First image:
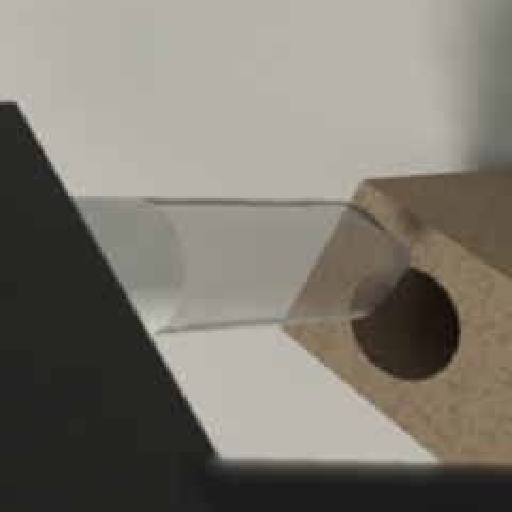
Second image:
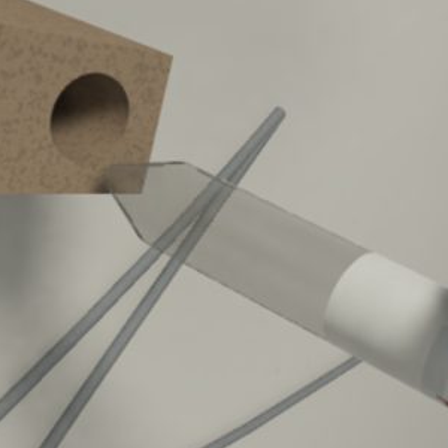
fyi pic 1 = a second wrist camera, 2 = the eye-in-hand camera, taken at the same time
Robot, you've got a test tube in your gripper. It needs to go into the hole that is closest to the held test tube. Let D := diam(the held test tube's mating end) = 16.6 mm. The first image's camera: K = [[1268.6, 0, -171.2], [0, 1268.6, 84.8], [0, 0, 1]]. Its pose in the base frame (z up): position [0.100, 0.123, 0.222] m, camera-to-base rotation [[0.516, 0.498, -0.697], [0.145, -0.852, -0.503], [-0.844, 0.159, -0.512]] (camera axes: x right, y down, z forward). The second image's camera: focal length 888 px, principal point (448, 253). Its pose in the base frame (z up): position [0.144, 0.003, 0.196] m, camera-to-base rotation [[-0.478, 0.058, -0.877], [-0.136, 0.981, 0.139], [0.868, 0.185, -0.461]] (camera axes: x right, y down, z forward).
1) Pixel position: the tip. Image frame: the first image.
(398, 257)

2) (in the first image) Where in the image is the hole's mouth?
(403, 322)

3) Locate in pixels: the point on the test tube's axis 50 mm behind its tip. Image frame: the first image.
(171, 265)

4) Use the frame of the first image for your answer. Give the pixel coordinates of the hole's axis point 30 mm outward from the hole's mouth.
(284, 346)

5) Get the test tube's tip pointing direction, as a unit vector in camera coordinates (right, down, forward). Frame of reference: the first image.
[0.82, 0.06, 0.57]

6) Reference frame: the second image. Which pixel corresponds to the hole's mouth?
(91, 118)

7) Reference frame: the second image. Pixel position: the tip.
(111, 174)

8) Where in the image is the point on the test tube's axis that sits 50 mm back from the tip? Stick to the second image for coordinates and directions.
(319, 280)

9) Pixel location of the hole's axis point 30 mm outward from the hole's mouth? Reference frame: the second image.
(206, 170)

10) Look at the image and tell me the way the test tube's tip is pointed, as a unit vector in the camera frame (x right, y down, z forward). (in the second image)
[-0.84, -0.39, 0.37]

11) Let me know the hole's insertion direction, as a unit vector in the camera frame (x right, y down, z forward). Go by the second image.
[-0.83, -0.36, 0.43]

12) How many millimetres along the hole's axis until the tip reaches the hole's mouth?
4.0 mm

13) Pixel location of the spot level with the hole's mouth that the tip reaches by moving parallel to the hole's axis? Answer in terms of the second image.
(97, 167)

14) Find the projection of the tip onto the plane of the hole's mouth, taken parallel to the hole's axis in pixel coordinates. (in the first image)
(412, 255)

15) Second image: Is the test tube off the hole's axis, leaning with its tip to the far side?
no

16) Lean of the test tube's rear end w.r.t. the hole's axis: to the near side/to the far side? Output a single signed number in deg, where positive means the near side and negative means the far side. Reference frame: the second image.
-4

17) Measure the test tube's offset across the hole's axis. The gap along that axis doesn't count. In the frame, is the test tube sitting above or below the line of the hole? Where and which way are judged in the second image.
Below

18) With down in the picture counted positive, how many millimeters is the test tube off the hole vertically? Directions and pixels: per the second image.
7.9 mm

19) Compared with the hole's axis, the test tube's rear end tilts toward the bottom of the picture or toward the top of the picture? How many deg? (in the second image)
down, 1°

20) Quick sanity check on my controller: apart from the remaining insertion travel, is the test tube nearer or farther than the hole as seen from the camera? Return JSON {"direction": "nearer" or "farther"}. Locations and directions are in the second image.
{"direction": "farther"}

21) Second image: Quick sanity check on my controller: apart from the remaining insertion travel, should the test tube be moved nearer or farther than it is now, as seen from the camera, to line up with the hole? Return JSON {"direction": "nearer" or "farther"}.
{"direction": "nearer"}

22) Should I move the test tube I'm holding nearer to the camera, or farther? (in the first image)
I should move it farther.

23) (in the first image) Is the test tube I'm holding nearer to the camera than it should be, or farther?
It's nearer than it should be.

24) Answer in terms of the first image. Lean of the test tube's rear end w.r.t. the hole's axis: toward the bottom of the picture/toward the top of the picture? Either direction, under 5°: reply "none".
none

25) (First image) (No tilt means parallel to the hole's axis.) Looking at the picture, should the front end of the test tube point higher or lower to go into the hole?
higher
